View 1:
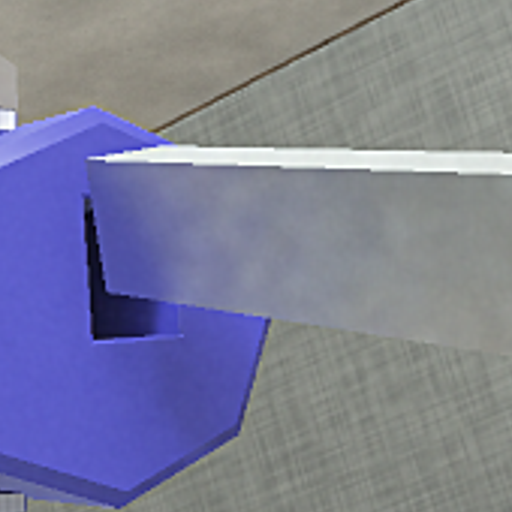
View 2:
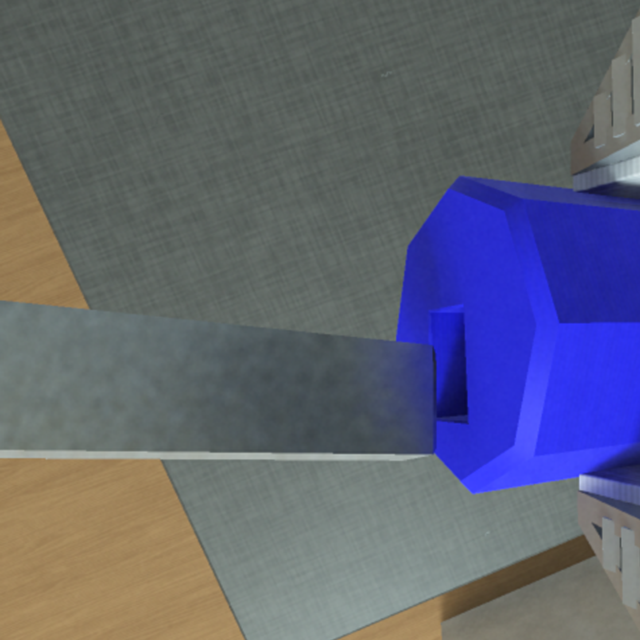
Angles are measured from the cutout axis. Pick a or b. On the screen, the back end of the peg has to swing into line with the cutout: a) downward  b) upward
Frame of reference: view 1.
b
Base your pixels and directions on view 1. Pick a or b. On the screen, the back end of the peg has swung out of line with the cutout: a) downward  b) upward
a
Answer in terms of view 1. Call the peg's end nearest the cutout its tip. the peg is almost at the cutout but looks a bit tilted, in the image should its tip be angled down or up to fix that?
its tip should be angled down.
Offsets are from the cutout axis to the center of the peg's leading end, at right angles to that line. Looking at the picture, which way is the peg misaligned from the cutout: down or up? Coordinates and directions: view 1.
Up
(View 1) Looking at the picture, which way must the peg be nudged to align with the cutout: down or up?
Down
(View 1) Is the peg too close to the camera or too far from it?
Too close
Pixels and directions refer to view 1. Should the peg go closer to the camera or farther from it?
Farther
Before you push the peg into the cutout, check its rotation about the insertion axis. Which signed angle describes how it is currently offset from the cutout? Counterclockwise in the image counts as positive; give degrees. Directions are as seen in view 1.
+9.6°
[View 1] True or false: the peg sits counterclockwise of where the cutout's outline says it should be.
True.
